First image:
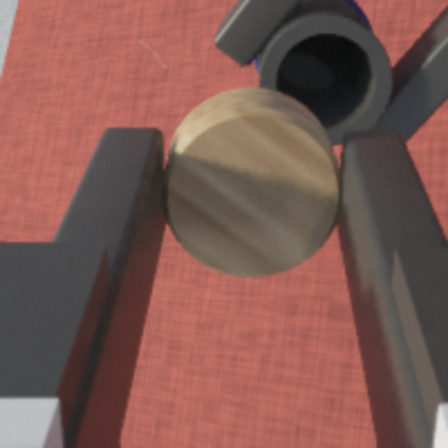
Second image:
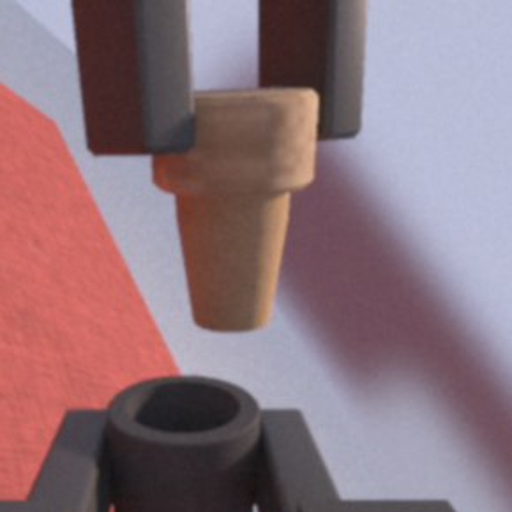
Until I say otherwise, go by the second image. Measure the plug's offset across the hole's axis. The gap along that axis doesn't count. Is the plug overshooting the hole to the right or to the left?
right
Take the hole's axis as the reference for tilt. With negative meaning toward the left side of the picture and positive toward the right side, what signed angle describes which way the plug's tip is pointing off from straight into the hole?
+1.7°
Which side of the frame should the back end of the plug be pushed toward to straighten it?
Right
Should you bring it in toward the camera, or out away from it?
In toward the camera
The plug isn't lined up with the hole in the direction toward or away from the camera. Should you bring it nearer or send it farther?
Nearer
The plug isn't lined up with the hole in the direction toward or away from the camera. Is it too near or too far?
Too far
